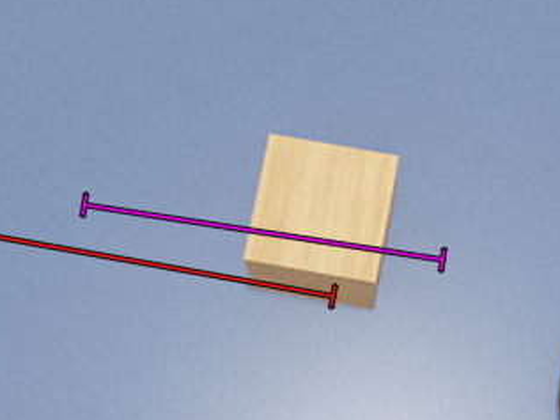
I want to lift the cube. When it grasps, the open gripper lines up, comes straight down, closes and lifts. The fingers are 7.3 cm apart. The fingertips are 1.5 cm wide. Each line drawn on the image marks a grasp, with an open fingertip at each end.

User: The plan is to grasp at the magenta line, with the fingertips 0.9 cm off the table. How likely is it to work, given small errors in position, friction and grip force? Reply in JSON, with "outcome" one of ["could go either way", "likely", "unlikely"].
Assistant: {"outcome": "likely"}
